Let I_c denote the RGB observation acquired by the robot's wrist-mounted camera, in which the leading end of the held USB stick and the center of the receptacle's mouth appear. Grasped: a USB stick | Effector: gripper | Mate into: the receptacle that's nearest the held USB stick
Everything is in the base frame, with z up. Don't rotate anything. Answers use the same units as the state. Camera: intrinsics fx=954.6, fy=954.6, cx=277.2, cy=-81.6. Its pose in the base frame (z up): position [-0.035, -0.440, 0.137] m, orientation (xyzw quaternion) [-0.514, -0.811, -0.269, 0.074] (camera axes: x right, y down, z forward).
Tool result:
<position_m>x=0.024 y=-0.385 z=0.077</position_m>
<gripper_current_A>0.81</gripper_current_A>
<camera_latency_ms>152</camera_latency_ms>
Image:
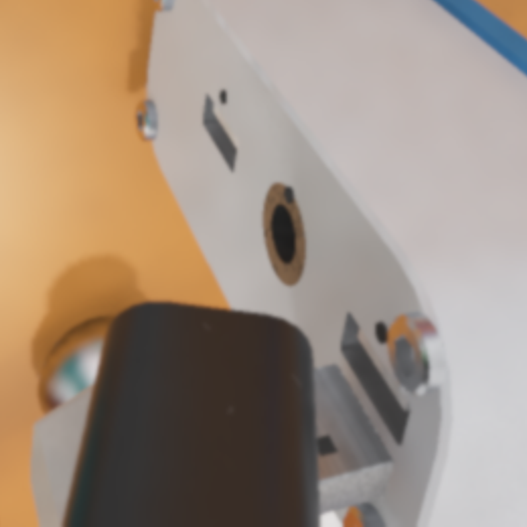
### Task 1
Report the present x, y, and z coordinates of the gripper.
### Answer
x=0.024 y=-0.385 z=0.077

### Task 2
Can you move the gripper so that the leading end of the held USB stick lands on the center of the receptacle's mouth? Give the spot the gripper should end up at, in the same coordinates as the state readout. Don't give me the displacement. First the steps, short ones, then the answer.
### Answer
Now at x=0.024 y=-0.385 z=0.077
Move by x=-0.004 y=0.000 z=-0.002
x: 0.024 - 0.004 = 0.020
y: -0.385 + 0.000 = -0.385
z: 0.077 - 0.002 = 0.075
So: x=0.020 y=-0.385 z=0.075
